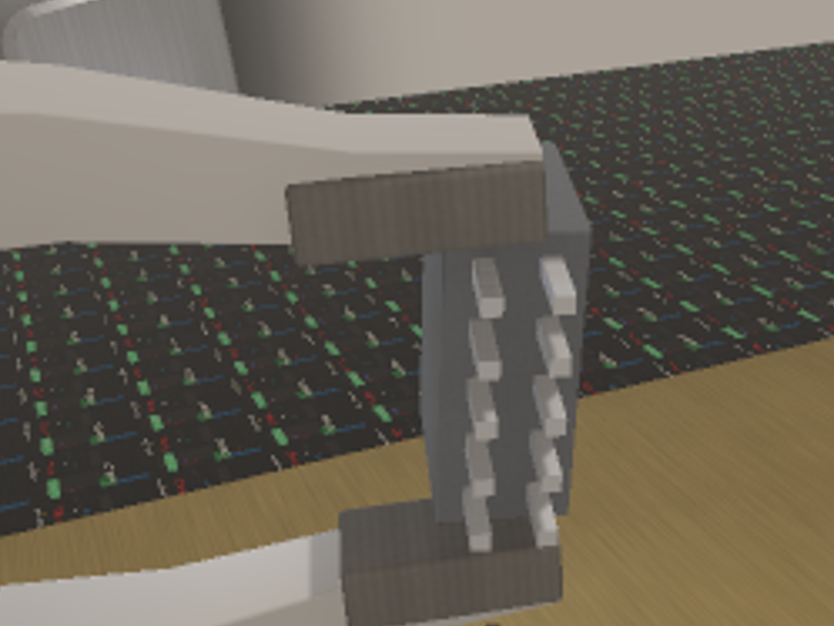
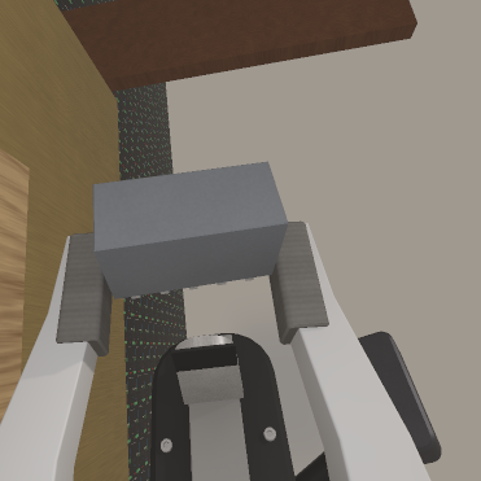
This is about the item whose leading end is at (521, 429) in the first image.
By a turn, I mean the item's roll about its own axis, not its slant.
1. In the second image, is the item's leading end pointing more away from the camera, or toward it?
away

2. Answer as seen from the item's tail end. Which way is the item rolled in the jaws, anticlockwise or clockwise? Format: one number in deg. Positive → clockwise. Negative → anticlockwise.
-5.7
